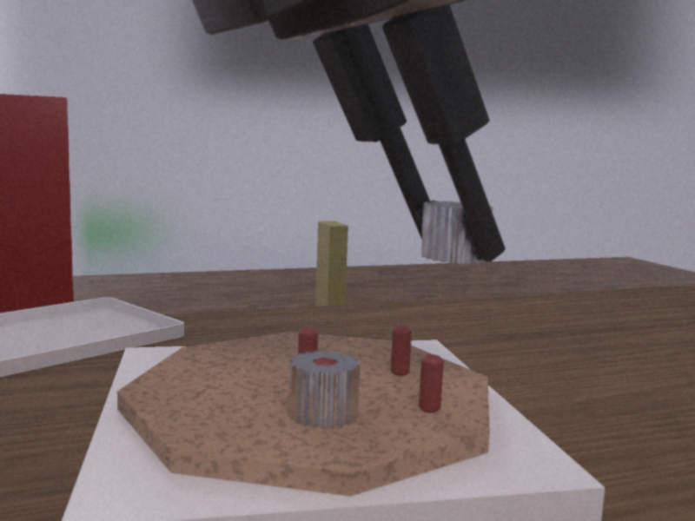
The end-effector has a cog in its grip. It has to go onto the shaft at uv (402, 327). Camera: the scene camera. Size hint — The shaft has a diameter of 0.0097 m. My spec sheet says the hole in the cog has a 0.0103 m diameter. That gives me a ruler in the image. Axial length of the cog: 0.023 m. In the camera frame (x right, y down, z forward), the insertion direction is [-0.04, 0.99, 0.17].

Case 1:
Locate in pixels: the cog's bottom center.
[454, 257]
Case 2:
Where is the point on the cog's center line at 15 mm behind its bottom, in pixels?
[457, 223]
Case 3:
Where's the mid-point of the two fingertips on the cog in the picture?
[463, 248]
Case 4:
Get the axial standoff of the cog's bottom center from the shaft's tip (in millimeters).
40.9 mm
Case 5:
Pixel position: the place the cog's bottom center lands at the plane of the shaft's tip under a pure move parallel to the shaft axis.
[448, 347]
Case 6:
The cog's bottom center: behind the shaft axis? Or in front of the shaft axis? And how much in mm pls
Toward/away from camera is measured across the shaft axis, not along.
In front, 29.4 mm
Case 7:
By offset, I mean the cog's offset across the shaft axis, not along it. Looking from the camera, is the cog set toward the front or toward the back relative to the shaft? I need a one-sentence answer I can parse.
It is set toward the front.
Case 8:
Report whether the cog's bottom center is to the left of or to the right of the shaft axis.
Right
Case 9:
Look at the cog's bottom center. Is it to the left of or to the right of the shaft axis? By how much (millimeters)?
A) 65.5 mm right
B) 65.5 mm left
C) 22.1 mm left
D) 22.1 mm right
D
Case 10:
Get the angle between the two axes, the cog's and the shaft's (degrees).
1 degree
